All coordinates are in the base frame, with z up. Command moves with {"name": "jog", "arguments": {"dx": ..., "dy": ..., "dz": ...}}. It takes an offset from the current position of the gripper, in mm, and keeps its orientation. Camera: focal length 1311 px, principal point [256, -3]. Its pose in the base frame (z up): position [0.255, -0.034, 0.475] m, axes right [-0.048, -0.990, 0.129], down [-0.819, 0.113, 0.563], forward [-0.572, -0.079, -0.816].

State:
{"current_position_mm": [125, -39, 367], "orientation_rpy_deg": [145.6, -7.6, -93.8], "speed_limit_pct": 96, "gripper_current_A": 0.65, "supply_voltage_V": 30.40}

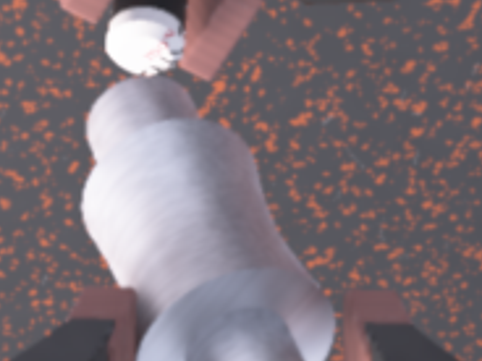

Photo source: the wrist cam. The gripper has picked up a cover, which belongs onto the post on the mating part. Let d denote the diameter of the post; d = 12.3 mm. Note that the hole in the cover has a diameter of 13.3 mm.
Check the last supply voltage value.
30.40 V
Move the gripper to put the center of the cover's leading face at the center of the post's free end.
{"name": "jog", "arguments": {"dx": 4, "dy": -2, "dz": -10}}
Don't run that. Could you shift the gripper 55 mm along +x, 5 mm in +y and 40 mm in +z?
{"name": "jog", "arguments": {"dx": 55, "dy": 5, "dz": 40}}
